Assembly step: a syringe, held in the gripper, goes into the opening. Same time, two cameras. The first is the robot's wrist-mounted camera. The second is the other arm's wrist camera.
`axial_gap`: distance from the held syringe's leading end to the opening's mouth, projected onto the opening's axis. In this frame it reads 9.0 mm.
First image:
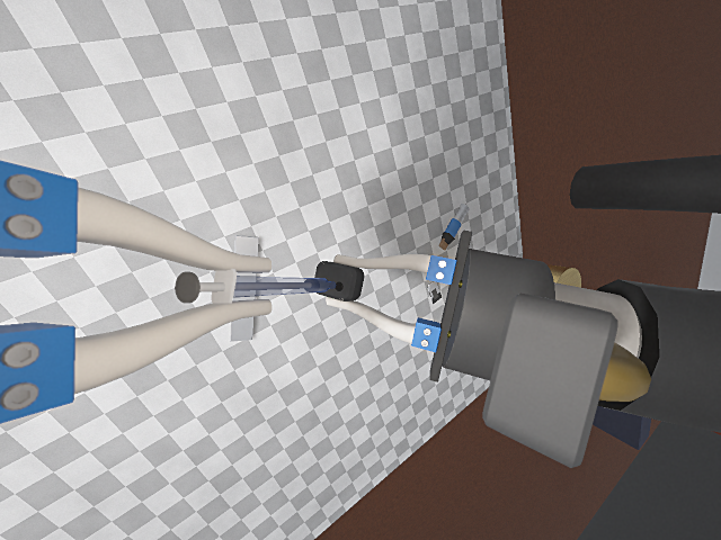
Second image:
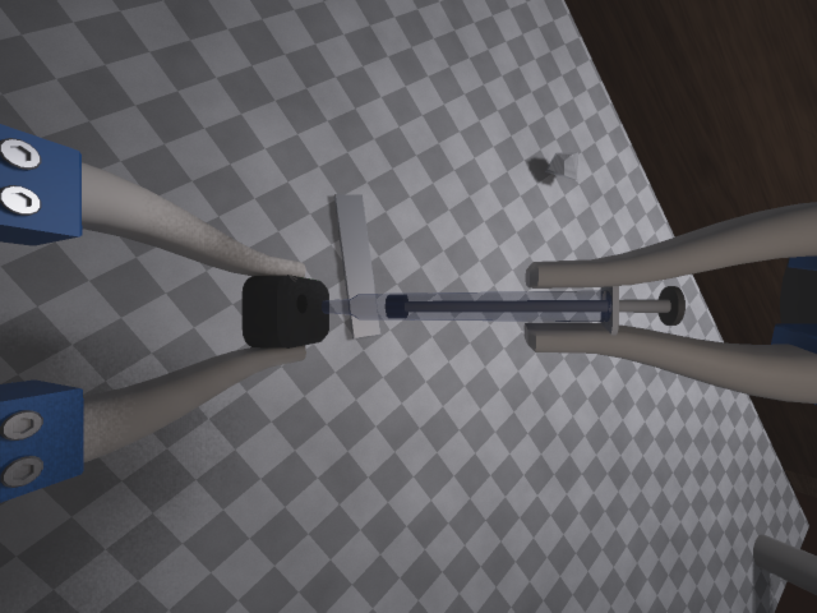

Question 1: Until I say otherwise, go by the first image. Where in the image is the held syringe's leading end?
[333, 285]
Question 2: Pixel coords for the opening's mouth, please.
[339, 286]
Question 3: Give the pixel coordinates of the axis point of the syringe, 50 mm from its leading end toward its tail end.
[287, 285]
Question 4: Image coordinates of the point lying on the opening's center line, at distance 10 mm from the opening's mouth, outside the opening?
[332, 286]
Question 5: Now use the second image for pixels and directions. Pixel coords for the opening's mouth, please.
[302, 303]
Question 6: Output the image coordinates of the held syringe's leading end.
[324, 306]
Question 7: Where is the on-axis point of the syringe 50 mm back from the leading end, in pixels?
[466, 306]
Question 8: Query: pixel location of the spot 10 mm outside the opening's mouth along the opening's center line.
[327, 303]
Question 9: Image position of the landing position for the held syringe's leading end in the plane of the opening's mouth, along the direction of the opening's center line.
[302, 307]
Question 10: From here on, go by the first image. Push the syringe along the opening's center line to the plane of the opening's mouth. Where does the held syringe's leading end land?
[339, 284]
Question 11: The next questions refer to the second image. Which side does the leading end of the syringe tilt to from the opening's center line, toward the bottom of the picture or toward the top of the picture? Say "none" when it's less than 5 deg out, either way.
none
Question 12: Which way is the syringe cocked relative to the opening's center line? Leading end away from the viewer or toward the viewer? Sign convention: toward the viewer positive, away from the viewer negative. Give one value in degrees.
-1
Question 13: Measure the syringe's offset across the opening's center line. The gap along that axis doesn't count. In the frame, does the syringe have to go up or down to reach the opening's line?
It has to go up in the frame.
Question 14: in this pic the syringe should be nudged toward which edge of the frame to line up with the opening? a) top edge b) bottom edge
a
